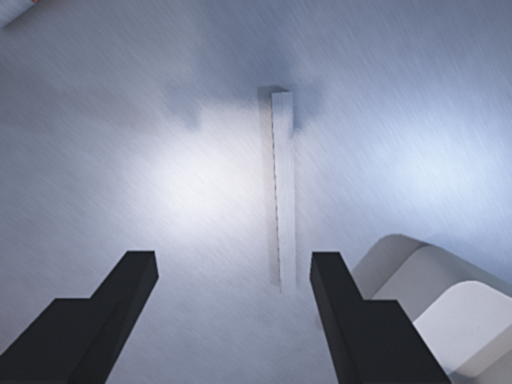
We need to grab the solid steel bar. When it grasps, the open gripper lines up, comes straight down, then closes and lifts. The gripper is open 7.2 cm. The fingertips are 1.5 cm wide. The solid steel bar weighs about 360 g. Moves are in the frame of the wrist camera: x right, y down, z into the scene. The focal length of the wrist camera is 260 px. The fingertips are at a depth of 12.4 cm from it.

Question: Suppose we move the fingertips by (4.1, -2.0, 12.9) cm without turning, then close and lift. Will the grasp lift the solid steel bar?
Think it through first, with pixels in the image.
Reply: Open fingertips: (249, 205) and (324, 205)
Their height above the table: 0.6 cm
Way in: clear.
The fingers overlap it by 0.7 cm from their tips.
Width at the pads: 1.7 cm
Once gripped, the pads press on it head-on.
Weight: about 360 g
Center of mass: (285, 206), 0.1 cm horizontally from the middle of where it's gripped
The pads can hold that.
Answer: Yes
